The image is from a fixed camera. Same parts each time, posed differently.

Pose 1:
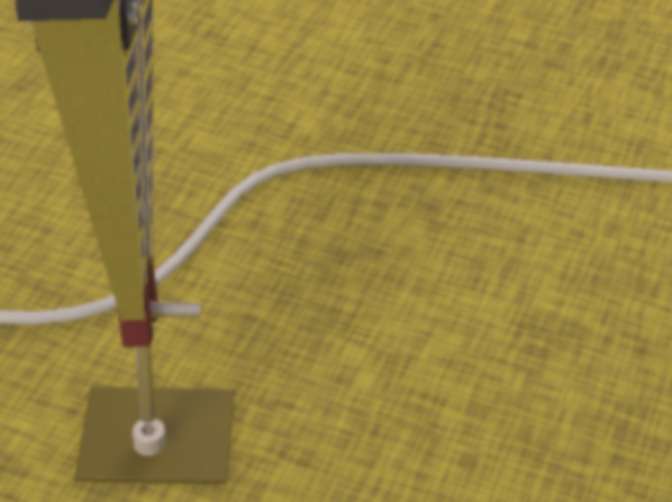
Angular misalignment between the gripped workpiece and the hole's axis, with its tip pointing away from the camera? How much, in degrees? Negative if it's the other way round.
0
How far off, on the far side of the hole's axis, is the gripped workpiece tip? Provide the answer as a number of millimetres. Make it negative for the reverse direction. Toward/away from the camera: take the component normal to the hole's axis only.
0.0
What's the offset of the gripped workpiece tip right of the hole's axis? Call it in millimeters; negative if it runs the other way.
0.0
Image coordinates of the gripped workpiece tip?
[148, 418]
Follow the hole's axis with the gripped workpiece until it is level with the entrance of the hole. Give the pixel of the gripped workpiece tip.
[148, 429]

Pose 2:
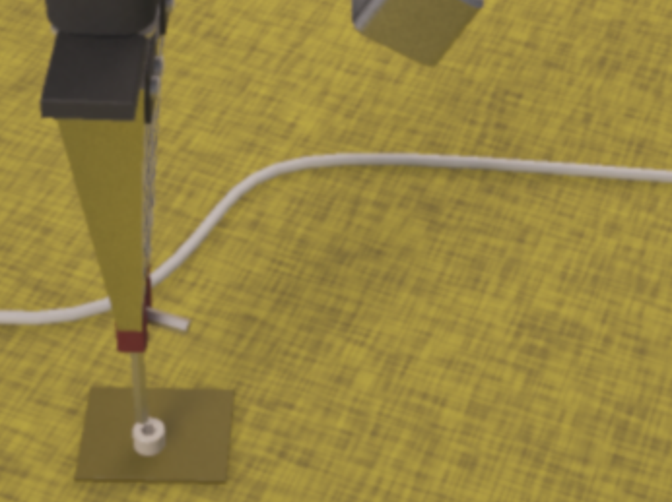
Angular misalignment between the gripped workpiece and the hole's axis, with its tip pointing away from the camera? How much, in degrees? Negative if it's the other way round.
0
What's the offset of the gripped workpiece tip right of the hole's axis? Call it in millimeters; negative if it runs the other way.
-1.9
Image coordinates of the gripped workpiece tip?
[142, 419]
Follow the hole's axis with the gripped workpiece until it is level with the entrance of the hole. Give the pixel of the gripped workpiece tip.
[142, 429]

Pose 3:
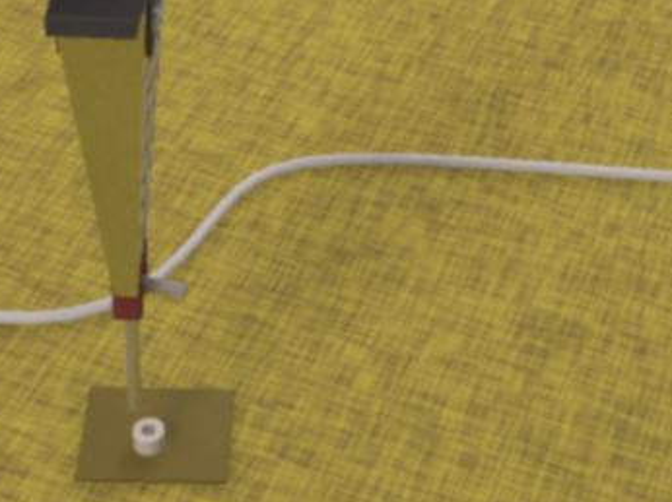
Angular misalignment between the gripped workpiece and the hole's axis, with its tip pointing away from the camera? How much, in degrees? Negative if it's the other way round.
-8
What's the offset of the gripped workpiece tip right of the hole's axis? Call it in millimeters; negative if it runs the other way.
-3.8
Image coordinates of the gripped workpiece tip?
[135, 407]
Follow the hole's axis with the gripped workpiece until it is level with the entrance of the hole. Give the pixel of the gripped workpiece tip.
[136, 429]

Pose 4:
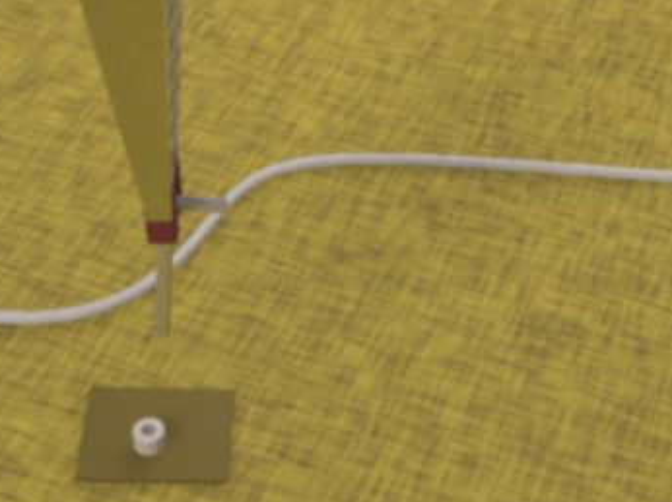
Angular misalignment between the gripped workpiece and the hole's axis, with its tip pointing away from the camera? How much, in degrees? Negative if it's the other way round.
-6
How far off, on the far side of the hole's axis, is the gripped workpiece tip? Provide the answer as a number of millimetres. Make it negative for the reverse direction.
0.6
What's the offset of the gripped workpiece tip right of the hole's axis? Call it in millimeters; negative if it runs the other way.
5.9
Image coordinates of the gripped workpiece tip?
[162, 334]
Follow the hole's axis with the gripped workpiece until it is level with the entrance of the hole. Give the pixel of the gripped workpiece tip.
[167, 426]
